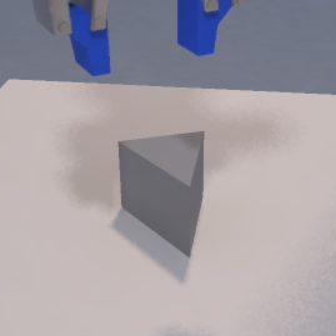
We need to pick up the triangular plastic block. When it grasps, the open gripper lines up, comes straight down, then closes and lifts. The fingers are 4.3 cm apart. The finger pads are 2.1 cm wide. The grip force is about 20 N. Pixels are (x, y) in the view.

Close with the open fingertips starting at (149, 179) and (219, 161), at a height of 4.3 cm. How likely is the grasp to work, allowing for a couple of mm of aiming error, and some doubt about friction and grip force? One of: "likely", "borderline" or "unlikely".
borderline
